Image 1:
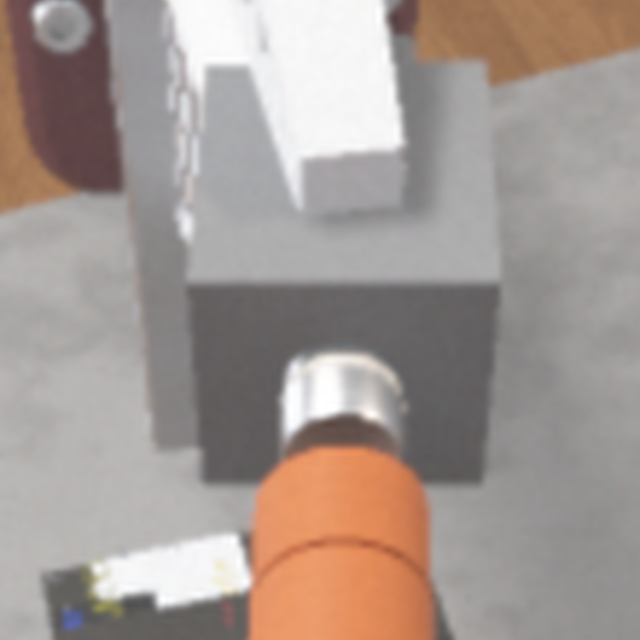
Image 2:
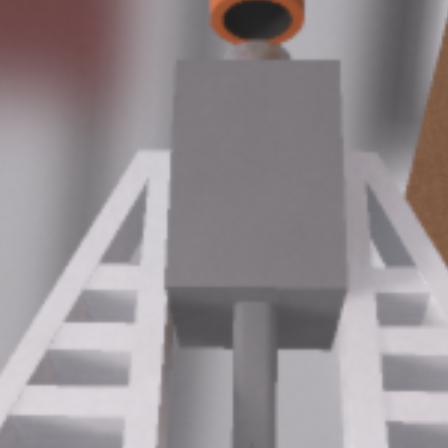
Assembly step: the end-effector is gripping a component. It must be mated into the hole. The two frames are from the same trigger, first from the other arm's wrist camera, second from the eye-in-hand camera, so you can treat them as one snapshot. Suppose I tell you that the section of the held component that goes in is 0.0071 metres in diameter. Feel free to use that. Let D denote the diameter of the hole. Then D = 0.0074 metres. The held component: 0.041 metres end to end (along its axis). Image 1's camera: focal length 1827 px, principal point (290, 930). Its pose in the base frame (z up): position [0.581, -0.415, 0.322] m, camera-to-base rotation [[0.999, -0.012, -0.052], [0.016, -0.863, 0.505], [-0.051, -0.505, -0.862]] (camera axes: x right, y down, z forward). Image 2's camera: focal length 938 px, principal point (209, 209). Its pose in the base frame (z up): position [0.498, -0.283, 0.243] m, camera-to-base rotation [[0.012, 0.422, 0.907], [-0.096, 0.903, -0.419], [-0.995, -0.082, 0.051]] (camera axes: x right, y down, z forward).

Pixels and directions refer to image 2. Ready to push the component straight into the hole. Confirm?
Yes. It's lined up and straight, so guide it straight in.

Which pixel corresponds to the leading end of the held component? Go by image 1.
(342, 457)

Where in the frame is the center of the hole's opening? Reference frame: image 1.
(341, 515)

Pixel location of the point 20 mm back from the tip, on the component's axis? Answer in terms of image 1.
(344, 245)

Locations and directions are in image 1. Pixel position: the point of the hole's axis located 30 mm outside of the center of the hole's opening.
(343, 196)

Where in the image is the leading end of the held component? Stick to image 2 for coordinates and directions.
(257, 59)

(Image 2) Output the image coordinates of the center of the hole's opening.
(257, 20)

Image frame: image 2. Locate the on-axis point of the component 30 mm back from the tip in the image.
(255, 340)

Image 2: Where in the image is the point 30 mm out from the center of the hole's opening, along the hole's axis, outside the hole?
(255, 289)

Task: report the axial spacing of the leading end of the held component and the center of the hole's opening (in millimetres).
4.9 mm

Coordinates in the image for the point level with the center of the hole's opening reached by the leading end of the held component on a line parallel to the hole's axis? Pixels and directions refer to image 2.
(257, 20)

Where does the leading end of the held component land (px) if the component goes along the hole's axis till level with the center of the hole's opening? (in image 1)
(342, 516)

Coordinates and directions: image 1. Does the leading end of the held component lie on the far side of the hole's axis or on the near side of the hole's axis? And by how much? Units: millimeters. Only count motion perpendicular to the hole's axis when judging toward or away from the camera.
far side, 0.1 mm
